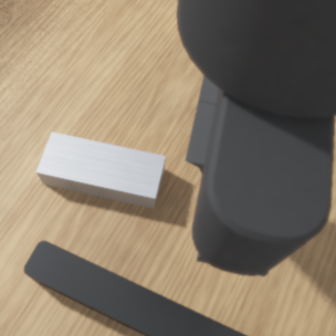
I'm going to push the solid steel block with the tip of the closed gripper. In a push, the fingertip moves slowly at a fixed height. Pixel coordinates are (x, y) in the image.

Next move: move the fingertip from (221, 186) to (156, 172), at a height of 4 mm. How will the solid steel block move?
It slides along with almost no turn.
